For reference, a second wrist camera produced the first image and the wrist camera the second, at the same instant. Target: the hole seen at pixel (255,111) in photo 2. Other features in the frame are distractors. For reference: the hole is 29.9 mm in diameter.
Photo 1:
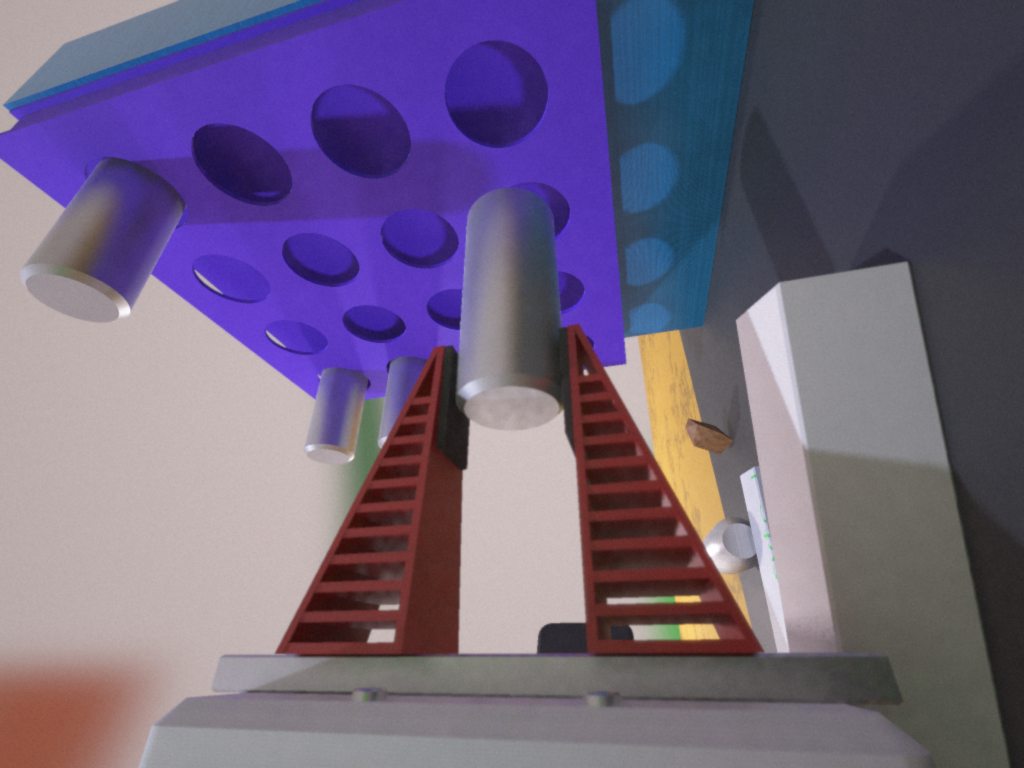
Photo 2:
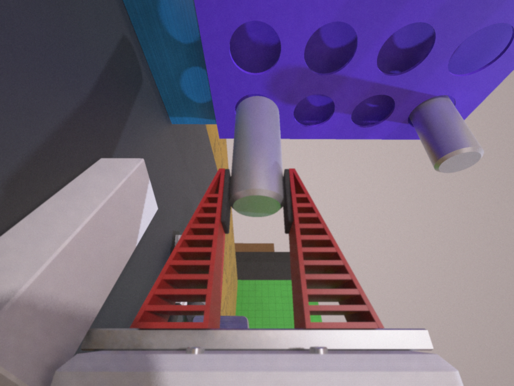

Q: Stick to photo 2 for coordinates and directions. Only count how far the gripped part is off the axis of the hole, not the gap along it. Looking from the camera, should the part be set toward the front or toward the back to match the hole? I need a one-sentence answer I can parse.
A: It should be set toward the back.

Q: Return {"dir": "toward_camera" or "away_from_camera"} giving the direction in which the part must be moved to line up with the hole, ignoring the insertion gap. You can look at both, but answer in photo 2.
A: {"dir": "away_from_camera"}

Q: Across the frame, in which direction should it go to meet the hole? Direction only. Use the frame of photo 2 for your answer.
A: left
